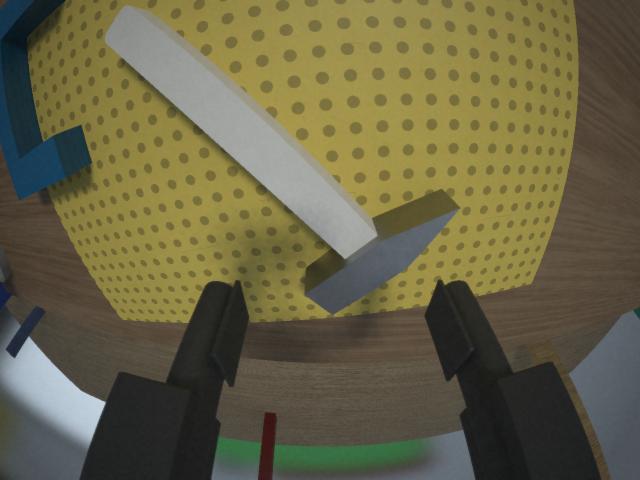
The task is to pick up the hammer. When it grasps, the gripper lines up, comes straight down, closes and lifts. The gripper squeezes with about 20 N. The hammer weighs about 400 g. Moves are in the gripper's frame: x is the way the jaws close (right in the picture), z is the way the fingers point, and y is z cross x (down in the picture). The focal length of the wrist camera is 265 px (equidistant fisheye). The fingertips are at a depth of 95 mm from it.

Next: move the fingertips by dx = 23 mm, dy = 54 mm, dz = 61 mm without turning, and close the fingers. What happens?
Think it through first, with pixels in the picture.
Open fingertips: [311, 291] and [412, 289]
Their height above the table: 4 mm
Way in: clear.
The fingers overlap it by 21 mm from their tips.
They meet a corner or a slope.
That's too steep for friction to hold.
Answer: It slips out as the fingers close.

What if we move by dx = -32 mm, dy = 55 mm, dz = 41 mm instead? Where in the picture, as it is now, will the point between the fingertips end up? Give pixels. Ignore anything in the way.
[279, 314]

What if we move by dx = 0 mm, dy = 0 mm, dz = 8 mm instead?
[339, 286]
